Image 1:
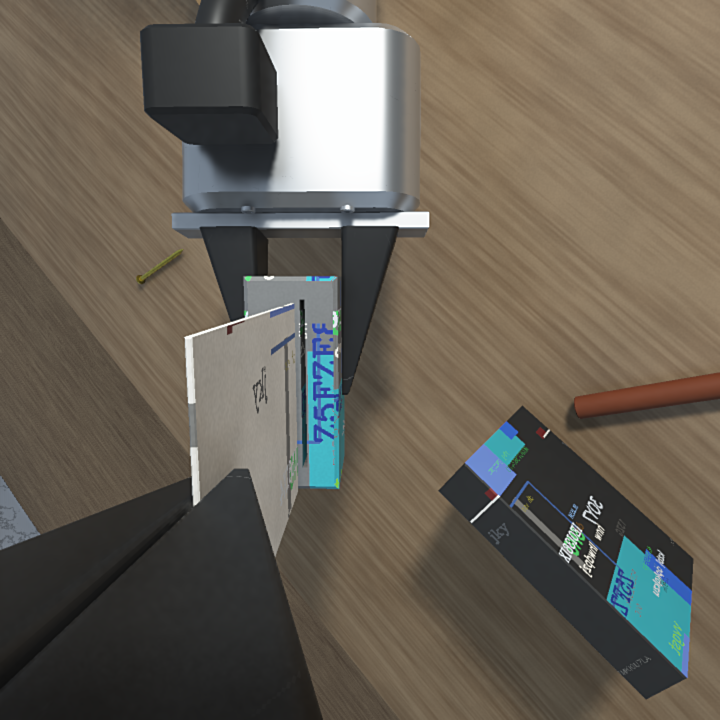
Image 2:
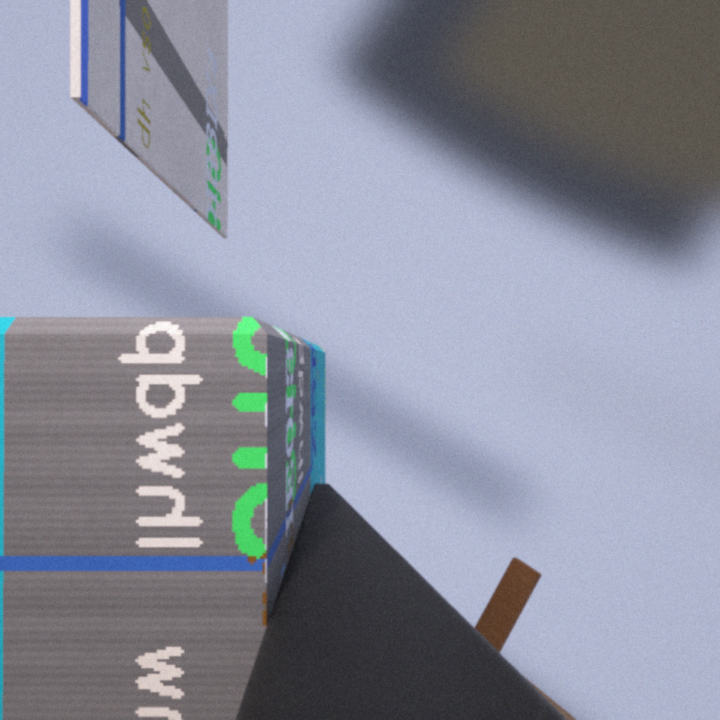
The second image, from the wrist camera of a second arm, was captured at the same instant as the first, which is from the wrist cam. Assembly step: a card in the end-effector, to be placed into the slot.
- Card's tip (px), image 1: [294, 399]
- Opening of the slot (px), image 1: [303, 385]
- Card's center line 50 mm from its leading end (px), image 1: [258, 457]
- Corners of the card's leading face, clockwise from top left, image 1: [291, 308], [294, 308], [298, 485], [295, 485]
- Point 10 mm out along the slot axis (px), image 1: [299, 392]
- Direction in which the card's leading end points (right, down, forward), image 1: [0.02, -0.15, 0.99]
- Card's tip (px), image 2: [177, 193]
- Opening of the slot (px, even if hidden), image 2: [176, 337]
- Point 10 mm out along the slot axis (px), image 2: [176, 265]
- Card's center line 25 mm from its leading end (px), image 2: [177, 15]
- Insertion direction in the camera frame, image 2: [0.00, 1.00, -0.01]
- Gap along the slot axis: 20.0 mm
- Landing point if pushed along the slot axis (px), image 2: [176, 337]
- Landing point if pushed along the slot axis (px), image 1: [303, 385]
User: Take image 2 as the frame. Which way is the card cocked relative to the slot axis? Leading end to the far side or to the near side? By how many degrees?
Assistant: 0 deg
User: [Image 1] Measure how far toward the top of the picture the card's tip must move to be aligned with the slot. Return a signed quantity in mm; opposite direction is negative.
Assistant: 0.0
